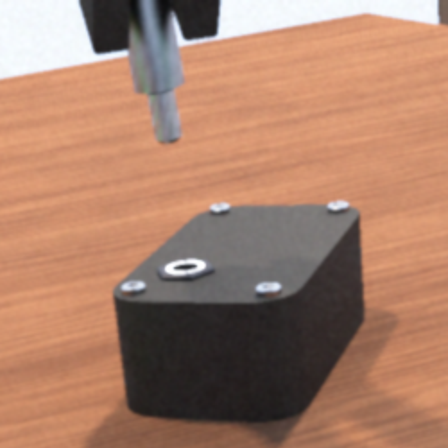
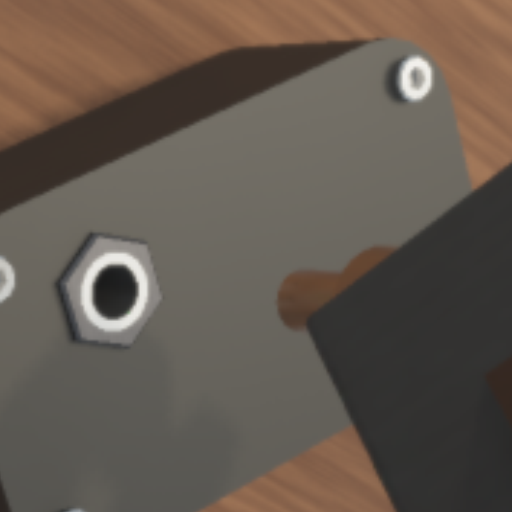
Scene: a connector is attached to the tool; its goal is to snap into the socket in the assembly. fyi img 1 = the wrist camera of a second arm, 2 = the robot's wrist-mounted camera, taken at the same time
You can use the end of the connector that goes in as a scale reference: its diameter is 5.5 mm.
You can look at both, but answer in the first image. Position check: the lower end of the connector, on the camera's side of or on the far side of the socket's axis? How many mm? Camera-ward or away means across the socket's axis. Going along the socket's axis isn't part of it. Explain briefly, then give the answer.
The first image: tip at [169, 141], socket at [185, 267]
The second image: tip at [297, 300], socket at [114, 291]
Let g be the gap along the axis, d the offset away from the first image's camera, and s the offset to the right in the first image
s ≈ -0.5 mm
In the first image it looks 25.3 mm out along the axis: 0.95 g + 0.3 d = 25.3
In the second image it looks -1.9 mm across the axis (down is positive): -0.79 d + 0.61 s = -1.9
Solving: g = 26.0 mm, d = 2.0 mm
Answer: 2.0 mm to the far side
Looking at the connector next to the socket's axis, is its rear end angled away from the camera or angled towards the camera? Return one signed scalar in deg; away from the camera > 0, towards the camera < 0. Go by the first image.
-1
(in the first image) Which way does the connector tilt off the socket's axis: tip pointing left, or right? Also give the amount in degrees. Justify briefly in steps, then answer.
Tip at [169, 141]
20 mm back along its center line: [151, 41]
If it were straight, that would be at [159, 39]
The difference has a component of 7.7 px left
At about 5.14 px/mm, that's 7.7 / 5.14 = 1.5 mm
Its rear end leans asin(1.5 / 20) = 4° that way, so its tip points right
Answer: 4 deg right
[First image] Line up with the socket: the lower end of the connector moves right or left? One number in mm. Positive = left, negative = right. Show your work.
Tip at [169, 141], socket at [185, 267]
Gap along the axis ≈ 25.9 mm
Pushed straight in, it lands at [182, 264]
Its miss has a component of 2.5 px left
Scale that way ≈ 4.84 px/mm
Offset = 2.5 / 4.84 = 0.5 mm
Answer: -0.5
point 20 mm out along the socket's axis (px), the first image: [175, 172]
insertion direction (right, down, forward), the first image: [0.12, 0.91, 0.39]
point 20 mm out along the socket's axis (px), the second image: [242, 313]
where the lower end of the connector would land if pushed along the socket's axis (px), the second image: [124, 274]
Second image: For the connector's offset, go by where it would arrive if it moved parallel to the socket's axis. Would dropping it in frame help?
Yes
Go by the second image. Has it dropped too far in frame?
No
